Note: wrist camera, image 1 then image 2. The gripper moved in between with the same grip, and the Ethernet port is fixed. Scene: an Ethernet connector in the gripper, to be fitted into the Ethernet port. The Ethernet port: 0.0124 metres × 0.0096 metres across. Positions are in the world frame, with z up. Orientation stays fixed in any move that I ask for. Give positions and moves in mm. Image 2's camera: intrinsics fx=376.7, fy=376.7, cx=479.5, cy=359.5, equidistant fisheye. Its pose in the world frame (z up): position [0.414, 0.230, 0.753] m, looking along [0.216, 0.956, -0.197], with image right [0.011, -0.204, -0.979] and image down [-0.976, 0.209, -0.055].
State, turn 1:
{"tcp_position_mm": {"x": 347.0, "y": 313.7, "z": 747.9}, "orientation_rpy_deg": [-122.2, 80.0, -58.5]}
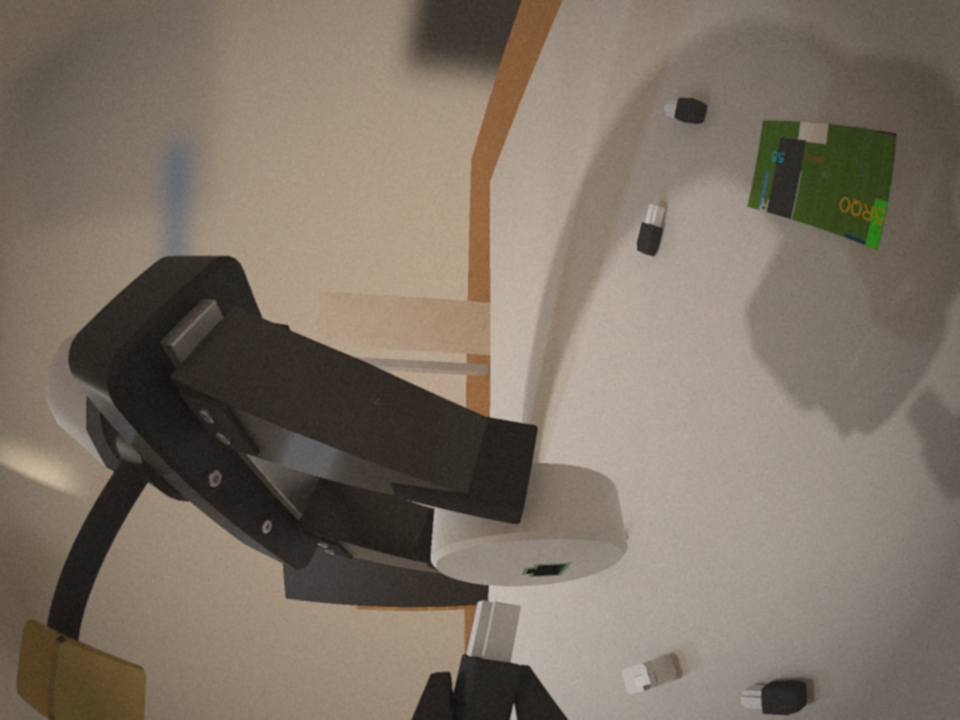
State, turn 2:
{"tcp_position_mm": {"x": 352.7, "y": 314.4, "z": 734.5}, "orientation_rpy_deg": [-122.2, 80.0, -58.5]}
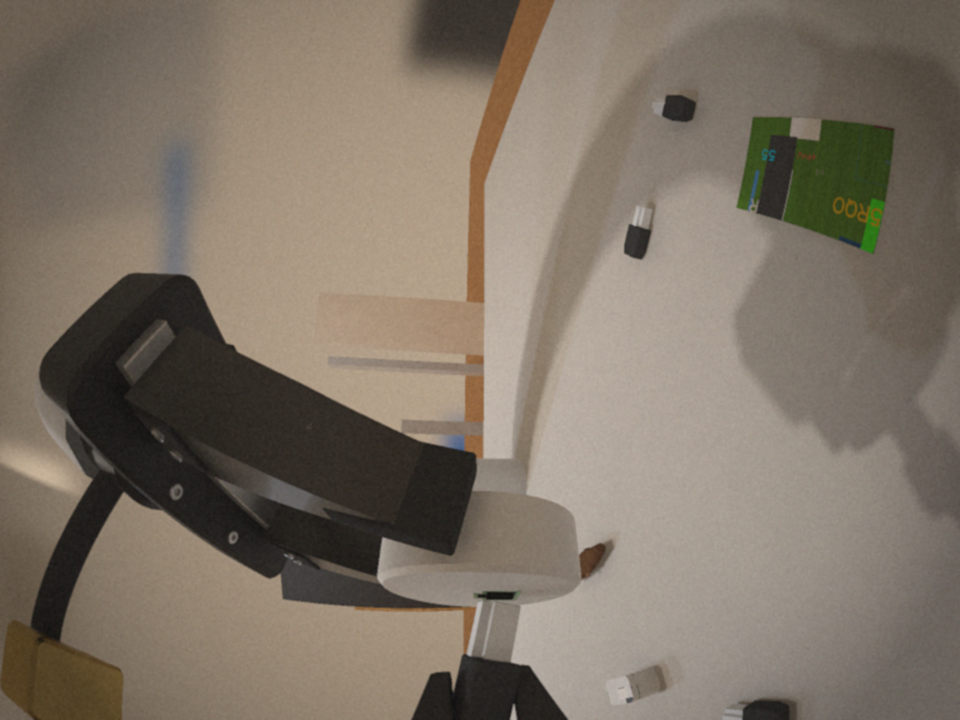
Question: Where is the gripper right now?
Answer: {"x": 352.7, "y": 314.4, "z": 734.5}
